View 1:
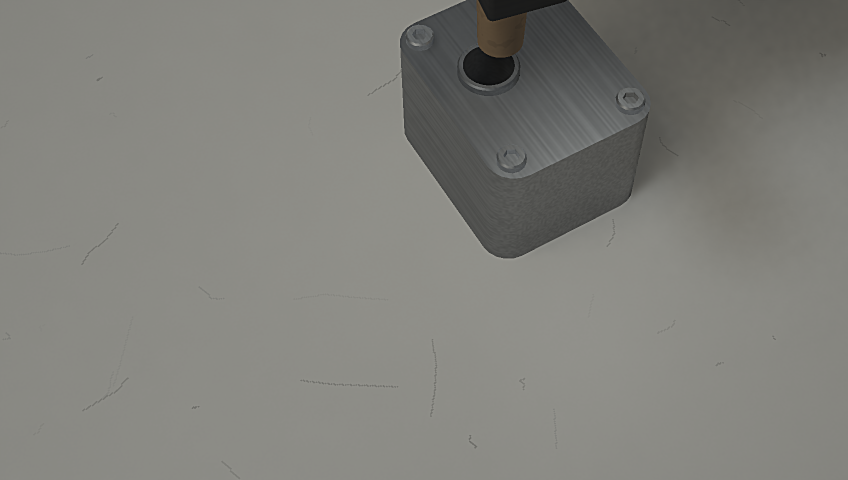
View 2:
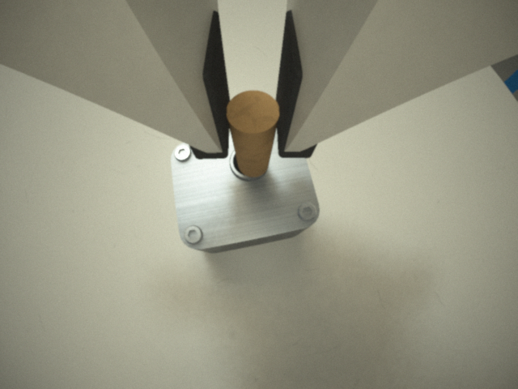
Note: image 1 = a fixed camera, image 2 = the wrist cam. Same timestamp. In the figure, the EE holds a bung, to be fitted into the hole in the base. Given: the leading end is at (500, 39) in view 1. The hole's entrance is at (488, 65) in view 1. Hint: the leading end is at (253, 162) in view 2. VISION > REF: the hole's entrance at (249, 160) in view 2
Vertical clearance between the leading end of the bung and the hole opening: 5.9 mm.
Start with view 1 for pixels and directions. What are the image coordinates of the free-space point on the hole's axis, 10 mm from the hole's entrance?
(489, 36)

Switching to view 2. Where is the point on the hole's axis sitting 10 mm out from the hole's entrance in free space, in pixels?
(248, 149)

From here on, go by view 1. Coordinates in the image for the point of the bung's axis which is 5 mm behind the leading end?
(501, 25)

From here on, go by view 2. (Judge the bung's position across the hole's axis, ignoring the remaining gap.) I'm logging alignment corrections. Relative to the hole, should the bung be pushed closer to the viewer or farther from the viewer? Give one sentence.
It should be pushed farther from the viewer.

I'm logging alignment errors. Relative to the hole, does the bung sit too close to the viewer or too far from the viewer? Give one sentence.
It sits too close to the viewer.

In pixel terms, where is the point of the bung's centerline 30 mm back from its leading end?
(252, 115)

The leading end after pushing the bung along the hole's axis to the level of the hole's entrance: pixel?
(253, 168)

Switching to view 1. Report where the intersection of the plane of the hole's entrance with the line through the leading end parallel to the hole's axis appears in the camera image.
(499, 56)

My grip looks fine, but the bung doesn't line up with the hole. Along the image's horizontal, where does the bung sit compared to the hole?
To the right of it.

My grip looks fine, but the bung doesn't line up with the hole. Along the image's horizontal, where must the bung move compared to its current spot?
To the left of it.
